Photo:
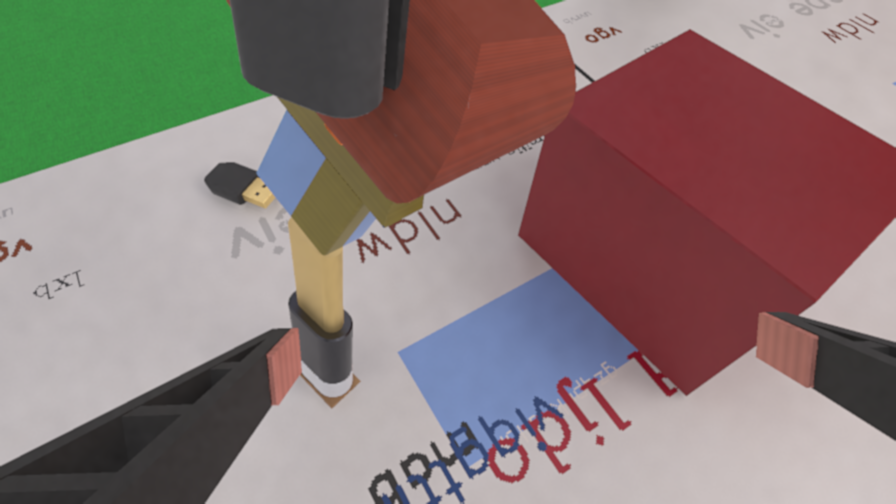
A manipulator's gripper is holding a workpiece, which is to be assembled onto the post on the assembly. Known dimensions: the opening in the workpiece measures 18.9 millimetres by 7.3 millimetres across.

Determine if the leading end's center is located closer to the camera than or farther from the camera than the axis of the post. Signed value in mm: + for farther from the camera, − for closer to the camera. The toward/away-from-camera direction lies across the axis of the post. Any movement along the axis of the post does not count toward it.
-6

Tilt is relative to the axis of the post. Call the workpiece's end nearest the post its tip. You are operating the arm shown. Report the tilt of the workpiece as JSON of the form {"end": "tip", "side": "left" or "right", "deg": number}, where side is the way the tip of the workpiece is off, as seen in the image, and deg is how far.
{"end": "tip", "side": "left", "deg": 23}

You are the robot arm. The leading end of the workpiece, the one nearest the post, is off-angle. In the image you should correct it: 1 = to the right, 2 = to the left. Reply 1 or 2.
1

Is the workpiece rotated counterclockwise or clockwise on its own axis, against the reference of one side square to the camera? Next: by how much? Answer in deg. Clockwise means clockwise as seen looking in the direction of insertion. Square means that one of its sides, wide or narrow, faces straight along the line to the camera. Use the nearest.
Clockwise, 27°

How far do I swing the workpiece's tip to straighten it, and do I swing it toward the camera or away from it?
8°, toward the camera

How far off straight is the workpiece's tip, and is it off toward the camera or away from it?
8°, away from the camera

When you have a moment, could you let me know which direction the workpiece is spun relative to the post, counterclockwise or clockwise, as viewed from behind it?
Counterclockwise

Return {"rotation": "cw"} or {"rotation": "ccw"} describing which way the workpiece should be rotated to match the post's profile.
{"rotation": "cw"}

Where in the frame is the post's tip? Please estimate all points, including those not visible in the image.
[315, 235]

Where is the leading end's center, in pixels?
[310, 205]

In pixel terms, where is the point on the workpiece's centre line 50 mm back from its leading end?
[419, 33]

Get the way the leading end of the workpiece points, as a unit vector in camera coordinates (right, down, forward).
[-0.55, 0.52, 0.65]

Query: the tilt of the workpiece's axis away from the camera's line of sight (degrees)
43°

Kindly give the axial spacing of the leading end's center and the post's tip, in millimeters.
17 mm

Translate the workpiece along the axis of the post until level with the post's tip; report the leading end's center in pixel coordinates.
[314, 251]

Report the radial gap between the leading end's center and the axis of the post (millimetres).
6 mm

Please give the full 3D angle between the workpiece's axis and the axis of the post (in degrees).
25°
